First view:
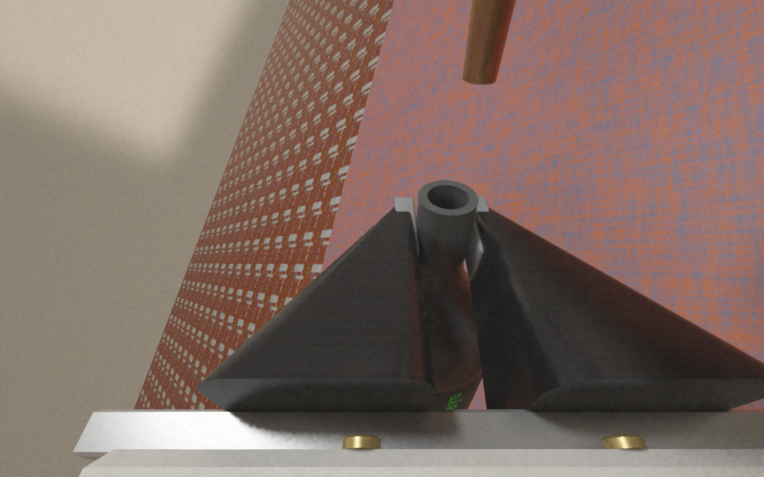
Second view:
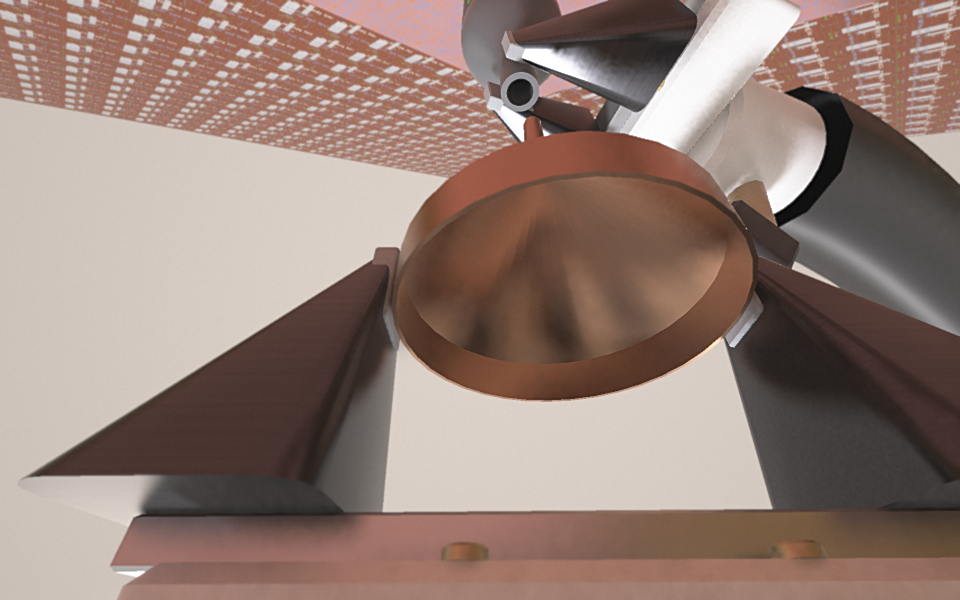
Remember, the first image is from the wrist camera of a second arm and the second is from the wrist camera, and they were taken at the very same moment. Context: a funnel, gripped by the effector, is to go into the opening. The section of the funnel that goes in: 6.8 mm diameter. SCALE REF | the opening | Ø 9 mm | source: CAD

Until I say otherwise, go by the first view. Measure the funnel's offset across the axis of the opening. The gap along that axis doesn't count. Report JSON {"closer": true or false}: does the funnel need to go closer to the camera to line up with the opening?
{"closer": false}

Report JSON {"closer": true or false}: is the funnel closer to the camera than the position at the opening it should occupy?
{"closer": true}

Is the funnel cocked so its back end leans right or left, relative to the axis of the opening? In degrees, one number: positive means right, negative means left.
0
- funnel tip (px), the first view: (479, 79)
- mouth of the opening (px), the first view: (448, 196)
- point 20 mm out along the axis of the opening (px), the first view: (463, 103)
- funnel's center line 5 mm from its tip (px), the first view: (485, 44)
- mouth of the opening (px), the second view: (519, 92)
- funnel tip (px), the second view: (532, 125)
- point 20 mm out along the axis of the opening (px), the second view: (524, 121)
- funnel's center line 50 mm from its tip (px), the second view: (551, 236)
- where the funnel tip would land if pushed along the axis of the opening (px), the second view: (525, 89)
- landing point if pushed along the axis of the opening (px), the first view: (456, 200)

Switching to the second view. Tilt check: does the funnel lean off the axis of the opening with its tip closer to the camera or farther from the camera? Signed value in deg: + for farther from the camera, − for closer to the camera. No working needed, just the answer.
0
